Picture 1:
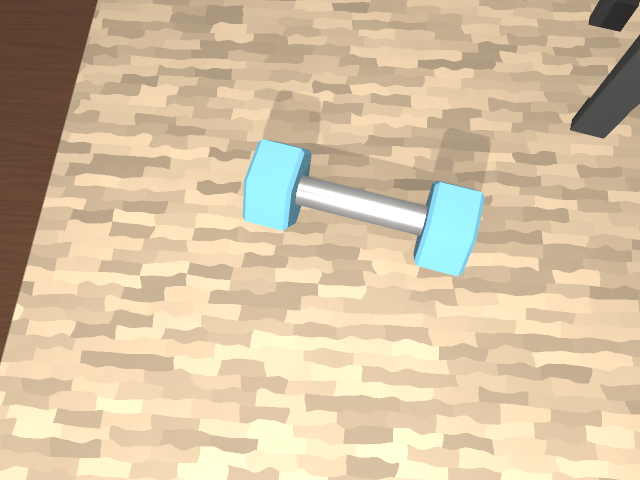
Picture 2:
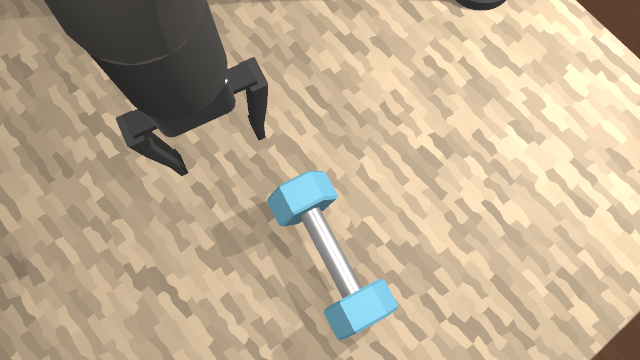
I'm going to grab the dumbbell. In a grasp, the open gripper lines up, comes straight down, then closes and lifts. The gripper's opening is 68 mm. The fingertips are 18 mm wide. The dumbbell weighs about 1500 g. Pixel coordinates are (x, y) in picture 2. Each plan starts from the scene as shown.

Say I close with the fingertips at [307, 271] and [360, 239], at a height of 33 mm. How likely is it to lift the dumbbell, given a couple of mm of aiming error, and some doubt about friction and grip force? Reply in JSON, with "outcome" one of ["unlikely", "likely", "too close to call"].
{"outcome": "too close to call"}

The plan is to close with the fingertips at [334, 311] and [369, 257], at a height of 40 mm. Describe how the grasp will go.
A finger hits the dumbbell on the way in.
